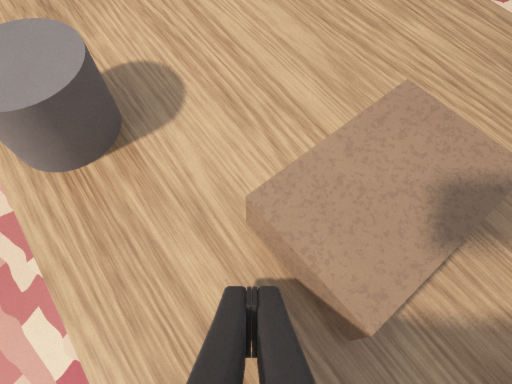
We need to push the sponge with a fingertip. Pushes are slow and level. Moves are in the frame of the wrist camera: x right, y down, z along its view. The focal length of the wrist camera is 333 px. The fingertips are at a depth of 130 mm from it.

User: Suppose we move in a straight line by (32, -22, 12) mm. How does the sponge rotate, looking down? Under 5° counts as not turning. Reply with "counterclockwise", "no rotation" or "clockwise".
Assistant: no rotation
